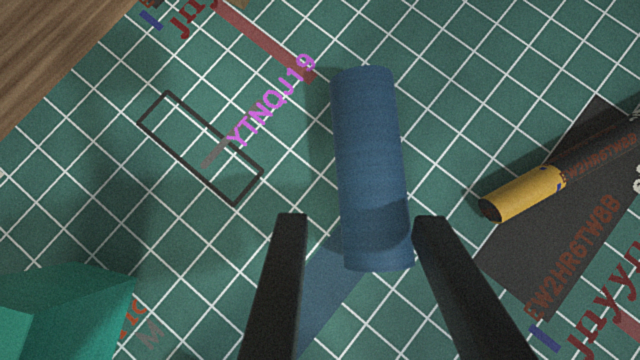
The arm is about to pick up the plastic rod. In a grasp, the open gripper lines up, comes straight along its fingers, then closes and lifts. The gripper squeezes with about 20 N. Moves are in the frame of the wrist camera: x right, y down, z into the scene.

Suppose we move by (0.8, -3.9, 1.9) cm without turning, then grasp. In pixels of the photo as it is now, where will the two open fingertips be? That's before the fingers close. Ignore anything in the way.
(326, 139) and (414, 140)

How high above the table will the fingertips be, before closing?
2.6 cm

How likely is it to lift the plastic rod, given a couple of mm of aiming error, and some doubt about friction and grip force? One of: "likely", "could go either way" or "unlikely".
could go either way
